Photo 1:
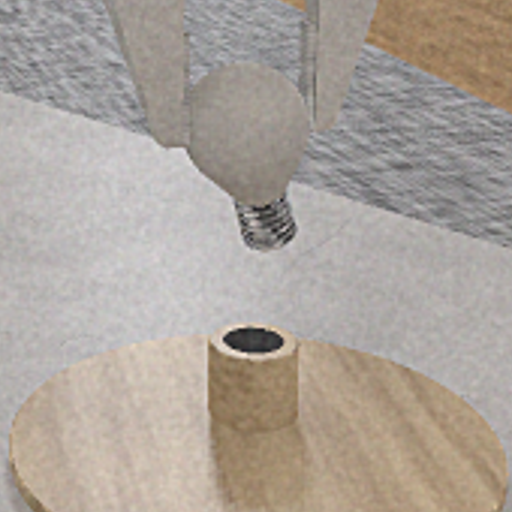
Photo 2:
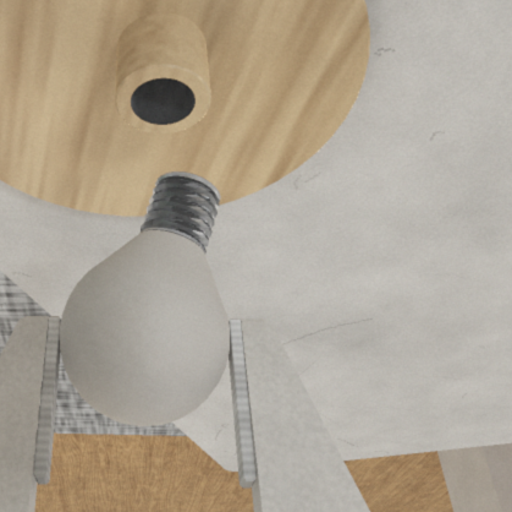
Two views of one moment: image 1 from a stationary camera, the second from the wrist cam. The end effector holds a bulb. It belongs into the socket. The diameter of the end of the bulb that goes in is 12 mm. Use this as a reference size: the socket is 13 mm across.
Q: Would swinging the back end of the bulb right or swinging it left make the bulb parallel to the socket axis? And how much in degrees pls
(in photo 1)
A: 11 degrees right
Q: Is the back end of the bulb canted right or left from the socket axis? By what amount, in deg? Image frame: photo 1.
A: 11 degrees left
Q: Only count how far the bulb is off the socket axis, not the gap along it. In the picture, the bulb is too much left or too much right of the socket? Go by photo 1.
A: Too much right
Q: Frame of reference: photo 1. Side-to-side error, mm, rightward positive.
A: 3.3 mm
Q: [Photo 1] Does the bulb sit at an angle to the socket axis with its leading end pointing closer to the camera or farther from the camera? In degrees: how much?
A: 15 degrees farther
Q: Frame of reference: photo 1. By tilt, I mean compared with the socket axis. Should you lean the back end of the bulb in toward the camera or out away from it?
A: away
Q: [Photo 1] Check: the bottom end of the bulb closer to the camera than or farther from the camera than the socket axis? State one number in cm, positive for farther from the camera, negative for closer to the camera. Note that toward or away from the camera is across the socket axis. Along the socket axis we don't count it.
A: +0.26
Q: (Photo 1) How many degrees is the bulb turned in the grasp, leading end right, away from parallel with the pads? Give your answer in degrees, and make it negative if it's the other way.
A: +16
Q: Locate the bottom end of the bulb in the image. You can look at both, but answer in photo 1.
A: (270, 235)
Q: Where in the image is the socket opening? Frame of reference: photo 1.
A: (253, 340)
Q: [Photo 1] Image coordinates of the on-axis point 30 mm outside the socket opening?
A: (254, 205)
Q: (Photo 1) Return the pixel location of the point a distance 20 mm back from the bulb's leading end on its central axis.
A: (251, 156)
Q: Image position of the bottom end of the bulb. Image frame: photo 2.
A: (188, 189)
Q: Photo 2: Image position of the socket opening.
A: (162, 102)
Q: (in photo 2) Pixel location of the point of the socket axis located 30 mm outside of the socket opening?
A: (166, 226)
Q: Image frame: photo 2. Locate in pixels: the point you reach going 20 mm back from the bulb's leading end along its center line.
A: (157, 292)
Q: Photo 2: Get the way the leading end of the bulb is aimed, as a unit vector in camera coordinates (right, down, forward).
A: [0.30, -0.82, 0.49]
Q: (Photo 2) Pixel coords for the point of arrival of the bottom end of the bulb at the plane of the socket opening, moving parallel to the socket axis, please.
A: (183, 99)
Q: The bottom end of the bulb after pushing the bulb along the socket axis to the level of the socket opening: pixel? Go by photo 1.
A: (269, 335)
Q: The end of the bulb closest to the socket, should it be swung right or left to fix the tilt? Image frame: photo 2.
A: It should be swung left.
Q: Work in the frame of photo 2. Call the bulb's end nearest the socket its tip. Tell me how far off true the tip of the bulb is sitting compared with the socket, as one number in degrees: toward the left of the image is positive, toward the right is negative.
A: -17°
